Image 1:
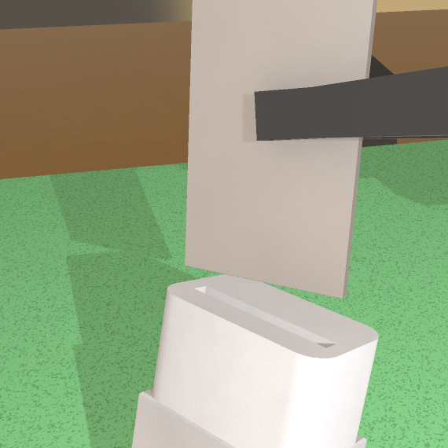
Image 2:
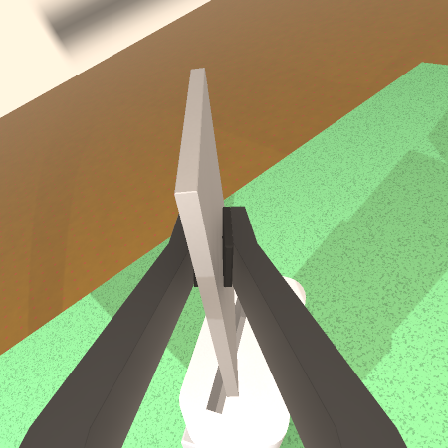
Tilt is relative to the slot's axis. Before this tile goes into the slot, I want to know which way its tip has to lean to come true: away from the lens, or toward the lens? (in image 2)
Away from the lens

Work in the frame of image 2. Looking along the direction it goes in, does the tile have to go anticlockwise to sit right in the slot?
No

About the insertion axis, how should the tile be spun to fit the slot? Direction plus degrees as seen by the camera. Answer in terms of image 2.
CW 16°

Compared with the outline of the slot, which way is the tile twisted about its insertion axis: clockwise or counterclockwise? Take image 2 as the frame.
It's twisted counterclockwise.

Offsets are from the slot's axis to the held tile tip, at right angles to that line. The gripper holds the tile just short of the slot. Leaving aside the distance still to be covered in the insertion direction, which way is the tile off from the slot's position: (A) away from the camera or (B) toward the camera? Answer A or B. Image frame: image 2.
A

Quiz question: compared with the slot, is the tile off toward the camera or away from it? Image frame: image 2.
Away from it

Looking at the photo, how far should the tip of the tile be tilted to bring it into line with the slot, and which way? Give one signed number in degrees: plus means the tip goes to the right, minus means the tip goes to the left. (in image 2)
-6°

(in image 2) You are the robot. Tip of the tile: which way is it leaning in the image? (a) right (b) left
a

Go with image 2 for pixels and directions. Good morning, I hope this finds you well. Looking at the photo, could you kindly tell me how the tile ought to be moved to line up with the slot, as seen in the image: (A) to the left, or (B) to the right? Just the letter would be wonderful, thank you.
B

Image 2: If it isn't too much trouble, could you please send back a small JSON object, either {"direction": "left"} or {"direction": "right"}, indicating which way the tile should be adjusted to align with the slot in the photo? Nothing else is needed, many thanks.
{"direction": "right"}
